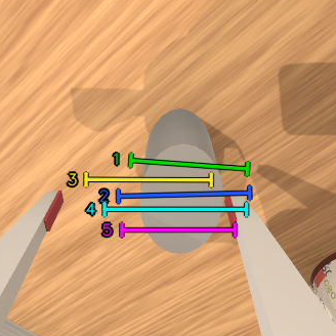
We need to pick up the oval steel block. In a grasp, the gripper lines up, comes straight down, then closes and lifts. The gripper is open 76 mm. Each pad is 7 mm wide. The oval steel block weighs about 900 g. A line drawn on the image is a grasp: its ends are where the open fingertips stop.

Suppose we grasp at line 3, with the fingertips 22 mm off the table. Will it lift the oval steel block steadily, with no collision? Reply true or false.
false
